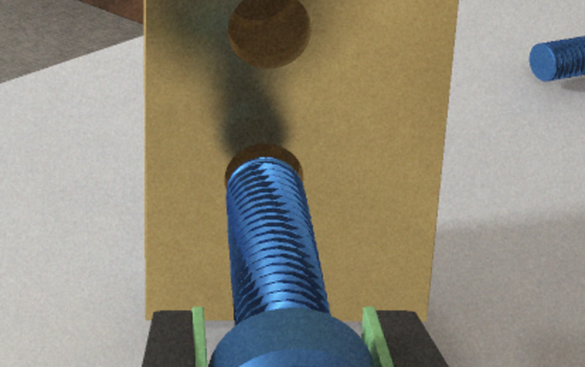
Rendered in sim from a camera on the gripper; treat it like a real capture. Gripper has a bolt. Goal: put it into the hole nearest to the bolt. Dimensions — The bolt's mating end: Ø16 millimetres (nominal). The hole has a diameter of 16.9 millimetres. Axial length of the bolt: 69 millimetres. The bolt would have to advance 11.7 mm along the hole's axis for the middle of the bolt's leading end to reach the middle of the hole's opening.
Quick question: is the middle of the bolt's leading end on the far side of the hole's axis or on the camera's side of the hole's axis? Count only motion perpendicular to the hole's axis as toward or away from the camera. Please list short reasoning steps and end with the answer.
Leading end at [264, 190], hole at [264, 179]
Gap along the axis ≈ 11.7 mm
Pushed straight in, it lands at [259, 163]
Its miss has a component of 16.6 px towards the camera
Scale that way ≈ 4.19 px/mm
Offset = 16.6 / 4.19 = 4.0 mm
=> Camera's side
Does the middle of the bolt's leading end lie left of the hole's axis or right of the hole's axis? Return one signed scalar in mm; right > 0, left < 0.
-0.3
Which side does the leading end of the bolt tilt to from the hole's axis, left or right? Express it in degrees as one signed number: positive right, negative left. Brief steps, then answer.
Leading end at [264, 190]
50 mm back along its center line: [286, 346]
If it were straight, that would be at [294, 353]
The difference has a component of 6.5 px left
At about 6.48 px/mm, that's 6.5 / 6.48 = 1.0 mm
Its rear end leans asin(1.0 / 50) = 1° that way, so its leading end points right
=> +1
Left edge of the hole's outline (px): [225, 185]
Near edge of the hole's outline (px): [257, 144]
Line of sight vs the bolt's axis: 28°
